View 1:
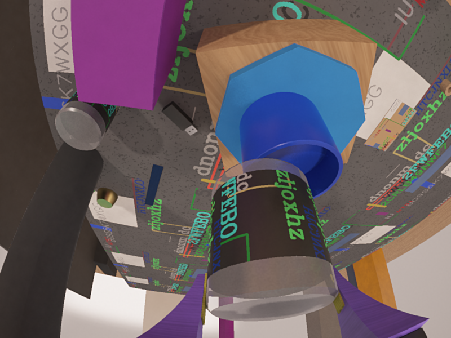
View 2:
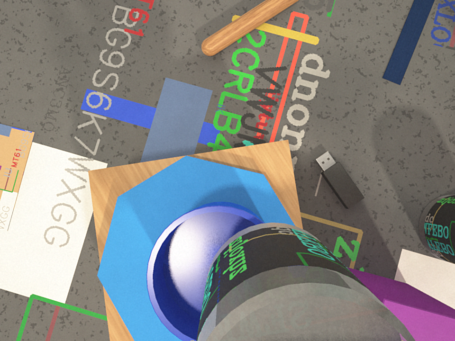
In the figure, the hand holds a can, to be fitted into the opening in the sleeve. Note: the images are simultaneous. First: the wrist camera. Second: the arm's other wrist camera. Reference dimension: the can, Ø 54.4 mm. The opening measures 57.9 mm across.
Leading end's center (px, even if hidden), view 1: (260, 193)
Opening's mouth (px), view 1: (295, 178)
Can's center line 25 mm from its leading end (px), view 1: (265, 230)
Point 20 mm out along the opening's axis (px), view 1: (301, 206)
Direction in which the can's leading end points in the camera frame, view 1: [0.00, -0.67, 0.74]
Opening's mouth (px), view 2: (217, 277)
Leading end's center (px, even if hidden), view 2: (272, 286)
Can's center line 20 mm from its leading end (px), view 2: (279, 309)
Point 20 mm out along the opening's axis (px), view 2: (214, 290)
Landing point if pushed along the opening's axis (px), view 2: (269, 279)
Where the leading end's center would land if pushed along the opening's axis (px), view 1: (258, 178)
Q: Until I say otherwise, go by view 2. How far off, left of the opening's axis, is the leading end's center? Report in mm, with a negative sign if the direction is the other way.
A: -23.1
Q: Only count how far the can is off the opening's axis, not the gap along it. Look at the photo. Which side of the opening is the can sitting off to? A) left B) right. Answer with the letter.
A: B
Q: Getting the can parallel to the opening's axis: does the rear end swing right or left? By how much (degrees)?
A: 1 deg left
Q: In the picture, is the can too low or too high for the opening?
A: It's too low in the picture.
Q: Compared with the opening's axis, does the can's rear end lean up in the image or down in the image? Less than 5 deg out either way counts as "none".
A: Down
